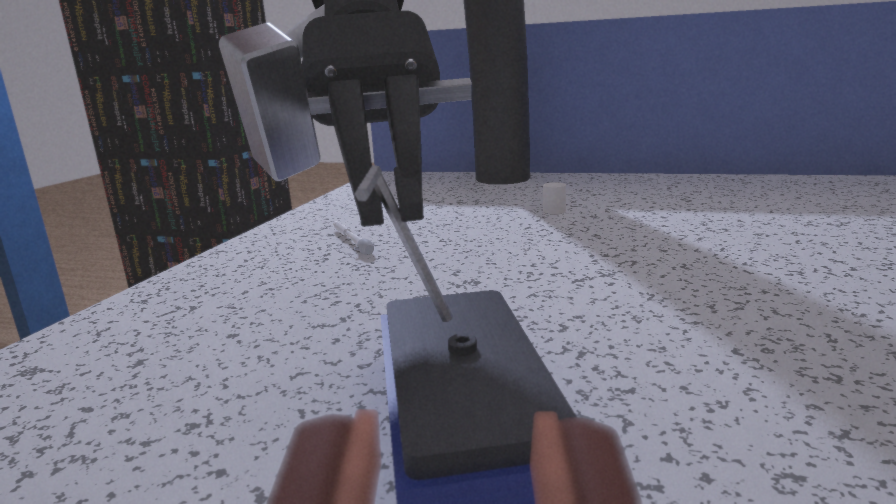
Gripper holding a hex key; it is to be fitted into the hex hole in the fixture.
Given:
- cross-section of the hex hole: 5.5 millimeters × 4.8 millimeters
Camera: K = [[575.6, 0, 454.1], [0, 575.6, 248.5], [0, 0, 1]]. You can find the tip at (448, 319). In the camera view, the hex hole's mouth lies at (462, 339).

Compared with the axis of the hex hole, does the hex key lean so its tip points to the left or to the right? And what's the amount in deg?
right, 21 deg
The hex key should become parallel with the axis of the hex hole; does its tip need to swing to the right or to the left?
left
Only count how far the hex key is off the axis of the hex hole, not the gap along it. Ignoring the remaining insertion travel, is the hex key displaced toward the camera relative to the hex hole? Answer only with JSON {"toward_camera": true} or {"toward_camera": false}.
{"toward_camera": false}
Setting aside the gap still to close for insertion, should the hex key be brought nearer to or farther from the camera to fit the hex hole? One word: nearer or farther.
nearer
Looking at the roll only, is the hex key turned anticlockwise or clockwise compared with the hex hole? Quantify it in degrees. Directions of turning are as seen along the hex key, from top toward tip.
Unclear from this view: probably between 45 deg clockwise and 6 deg clockwise. A closer look or another angle would help.
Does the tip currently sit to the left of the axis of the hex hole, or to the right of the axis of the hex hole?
left
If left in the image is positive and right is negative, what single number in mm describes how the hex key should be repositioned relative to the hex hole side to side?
-5.0 mm
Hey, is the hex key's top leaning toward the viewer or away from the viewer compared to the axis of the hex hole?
toward
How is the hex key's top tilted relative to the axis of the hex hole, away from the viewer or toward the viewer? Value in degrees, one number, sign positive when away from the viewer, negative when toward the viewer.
-5
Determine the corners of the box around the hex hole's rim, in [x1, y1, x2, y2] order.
[455, 336, 469, 342]
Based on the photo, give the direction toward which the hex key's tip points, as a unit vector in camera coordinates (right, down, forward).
[0.40, 0.84, 0.37]
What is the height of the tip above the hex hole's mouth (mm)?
3.0 mm
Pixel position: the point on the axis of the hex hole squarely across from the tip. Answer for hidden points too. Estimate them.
(461, 332)
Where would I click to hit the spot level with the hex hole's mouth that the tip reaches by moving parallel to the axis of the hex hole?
(448, 326)
